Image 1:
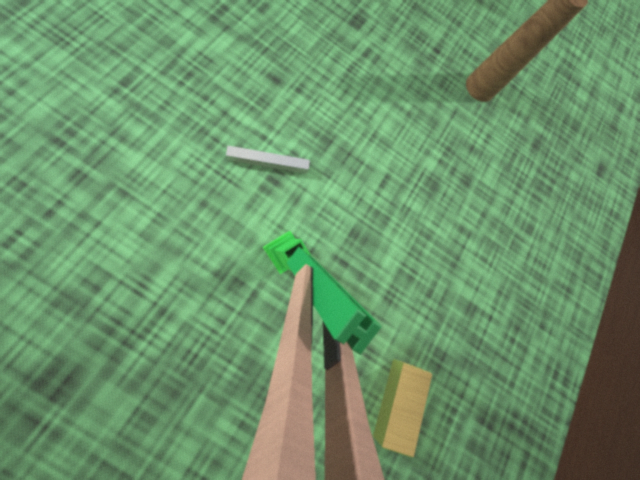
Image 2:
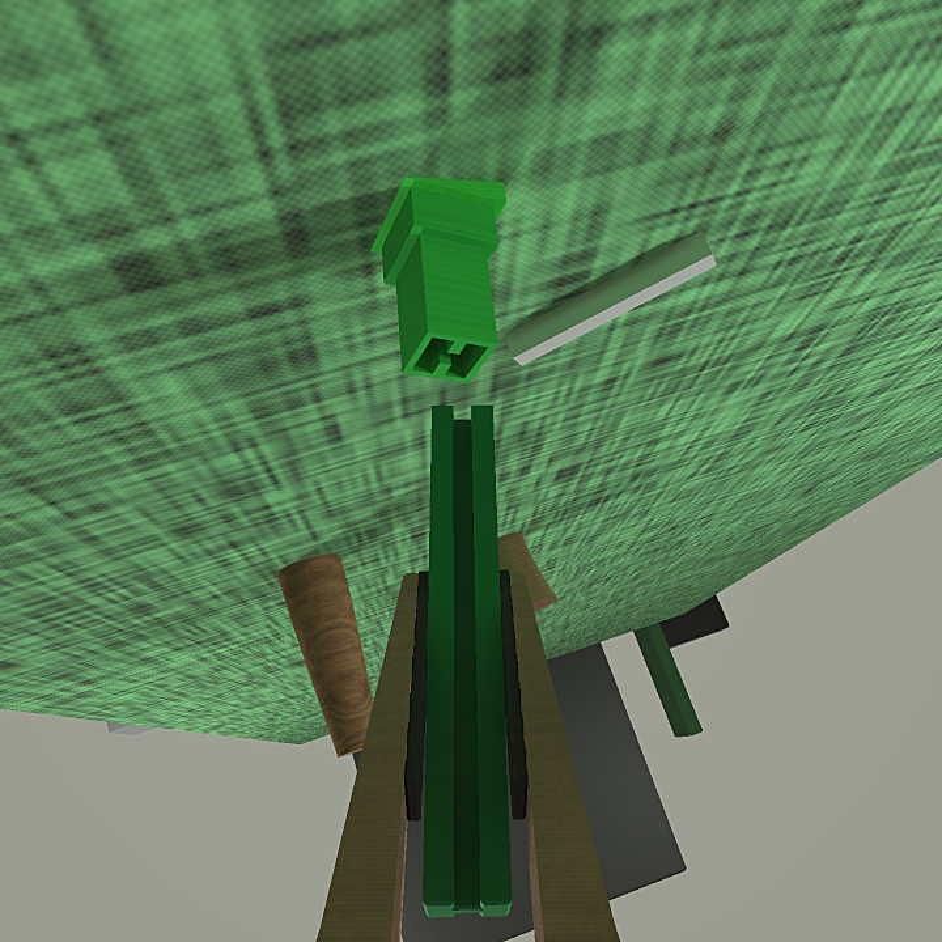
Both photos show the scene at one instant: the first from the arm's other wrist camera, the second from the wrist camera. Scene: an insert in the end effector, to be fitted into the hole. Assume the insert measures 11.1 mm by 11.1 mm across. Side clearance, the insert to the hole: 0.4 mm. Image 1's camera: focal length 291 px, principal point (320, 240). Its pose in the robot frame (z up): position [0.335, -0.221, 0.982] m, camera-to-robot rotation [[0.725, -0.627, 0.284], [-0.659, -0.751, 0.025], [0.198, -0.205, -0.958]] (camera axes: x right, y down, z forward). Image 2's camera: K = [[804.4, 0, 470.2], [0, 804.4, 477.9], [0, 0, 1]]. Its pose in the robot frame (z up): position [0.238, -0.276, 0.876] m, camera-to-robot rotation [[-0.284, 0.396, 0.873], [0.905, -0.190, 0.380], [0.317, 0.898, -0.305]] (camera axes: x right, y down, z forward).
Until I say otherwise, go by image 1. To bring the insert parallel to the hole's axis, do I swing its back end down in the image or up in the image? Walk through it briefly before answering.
Tip at (300, 260)
50 mm back along its center line: (327, 293)
If it were straight, that would be at (333, 269)
The difference has a component of 24.6 px down in the image
At about 2.49 px/mm, that's 24.6 / 2.49 = 9.9 mm
Its back end leans asin(9.9 / 50) = 11° that way, so its tip points up in the image
Final answer: Up
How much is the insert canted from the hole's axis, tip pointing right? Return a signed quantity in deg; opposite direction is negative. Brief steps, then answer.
Tip at (300, 260)
50 mm back along its center line: (327, 293)
If it were straight, that would be at (333, 269)
The difference has a component of 5.1 px left
At about 2.33 px/mm, that's 5.1 / 2.33 = 2.2 mm
Its back end leans asin(2.2 / 50) = 3° that way, so its tip points right
Final answer: 3
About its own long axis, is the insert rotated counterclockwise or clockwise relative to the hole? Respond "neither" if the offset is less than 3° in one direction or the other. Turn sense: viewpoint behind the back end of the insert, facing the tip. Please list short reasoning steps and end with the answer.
Across its tip, its midline runs from (294, 267) to (305, 252)
Matched to the hole, that would run from (292, 264) to (308, 255)
So it's rolled about 23° counterclockwise
Final answer: Counterclockwise
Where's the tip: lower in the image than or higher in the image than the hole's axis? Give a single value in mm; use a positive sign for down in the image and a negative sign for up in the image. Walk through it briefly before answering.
Tip at (300, 260), hole at (297, 255)
Gap along the axis ≈ 16.4 mm
Pushed straight in, it lands at (293, 258)
Its miss has a component of 2.8 px down in the image
Scale that way ≈ 1.62 px/mm
Offset = 2.8 / 1.62 = 1.7 mm
Final answer: 1.7
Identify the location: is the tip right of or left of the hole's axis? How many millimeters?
2.7 mm left
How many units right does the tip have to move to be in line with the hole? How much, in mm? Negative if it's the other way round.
2.7
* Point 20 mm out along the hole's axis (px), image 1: (306, 257)
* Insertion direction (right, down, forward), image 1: [-0.33, -0.01, 0.94]
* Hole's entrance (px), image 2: (449, 358)
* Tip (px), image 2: (462, 423)
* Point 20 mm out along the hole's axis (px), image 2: (457, 447)
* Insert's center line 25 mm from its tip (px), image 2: (463, 537)
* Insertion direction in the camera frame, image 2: [-0.09, -0.90, 0.42]
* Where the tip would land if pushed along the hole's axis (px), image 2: (455, 349)
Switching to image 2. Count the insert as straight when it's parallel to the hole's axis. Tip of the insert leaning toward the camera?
No
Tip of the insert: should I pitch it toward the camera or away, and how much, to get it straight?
Toward, 11°
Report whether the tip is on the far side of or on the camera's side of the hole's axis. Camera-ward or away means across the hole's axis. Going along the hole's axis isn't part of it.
Camera's side
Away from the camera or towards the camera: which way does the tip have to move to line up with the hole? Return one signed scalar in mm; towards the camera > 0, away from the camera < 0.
-2.9
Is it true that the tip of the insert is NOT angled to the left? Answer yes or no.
yes
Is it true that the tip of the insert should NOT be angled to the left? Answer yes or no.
no
